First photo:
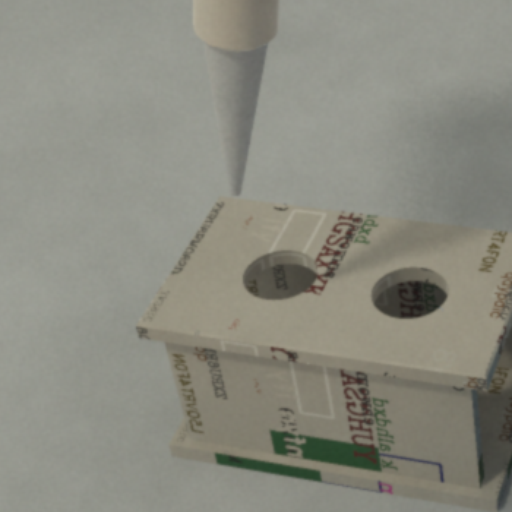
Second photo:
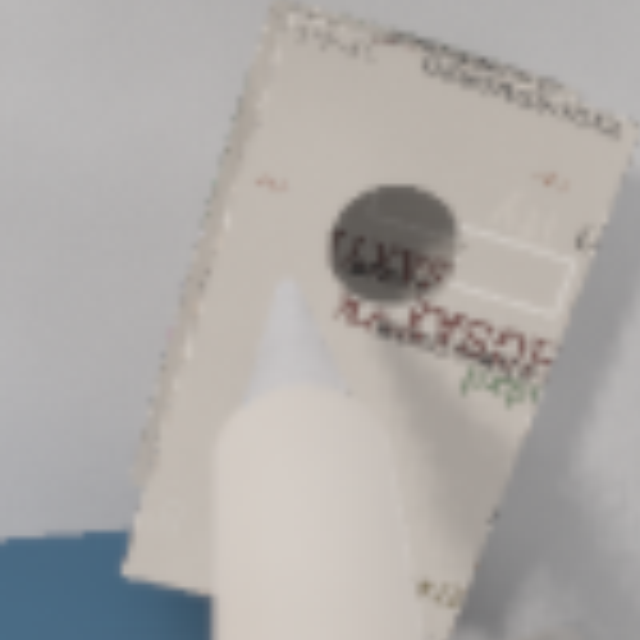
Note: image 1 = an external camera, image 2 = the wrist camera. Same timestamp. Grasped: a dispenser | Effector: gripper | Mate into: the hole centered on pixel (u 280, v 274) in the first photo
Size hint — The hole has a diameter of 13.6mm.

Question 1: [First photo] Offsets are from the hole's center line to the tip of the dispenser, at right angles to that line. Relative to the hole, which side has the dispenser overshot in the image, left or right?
Left
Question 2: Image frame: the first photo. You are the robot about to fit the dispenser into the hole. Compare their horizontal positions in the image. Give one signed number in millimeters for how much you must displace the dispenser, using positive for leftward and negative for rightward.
-4.8 mm
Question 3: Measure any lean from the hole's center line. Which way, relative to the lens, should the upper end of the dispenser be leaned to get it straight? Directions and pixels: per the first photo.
Away from the lens
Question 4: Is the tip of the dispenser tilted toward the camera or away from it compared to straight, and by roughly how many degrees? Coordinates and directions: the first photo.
Away from the camera, 3°
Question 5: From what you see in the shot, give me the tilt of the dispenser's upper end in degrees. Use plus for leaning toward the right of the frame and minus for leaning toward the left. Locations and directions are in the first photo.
9°
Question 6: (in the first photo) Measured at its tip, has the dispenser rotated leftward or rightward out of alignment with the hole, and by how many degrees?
Leftward, 9°
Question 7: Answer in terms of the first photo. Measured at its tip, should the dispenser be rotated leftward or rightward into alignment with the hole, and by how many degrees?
Rightward, 9°
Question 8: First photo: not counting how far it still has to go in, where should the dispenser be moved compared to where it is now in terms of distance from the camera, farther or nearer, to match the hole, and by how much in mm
farther, 11.6 mm
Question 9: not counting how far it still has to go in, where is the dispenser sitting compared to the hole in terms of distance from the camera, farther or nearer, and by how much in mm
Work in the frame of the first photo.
nearer, 11.6 mm
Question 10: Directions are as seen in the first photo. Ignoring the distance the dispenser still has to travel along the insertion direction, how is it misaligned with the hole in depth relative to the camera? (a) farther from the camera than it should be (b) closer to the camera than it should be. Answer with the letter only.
b
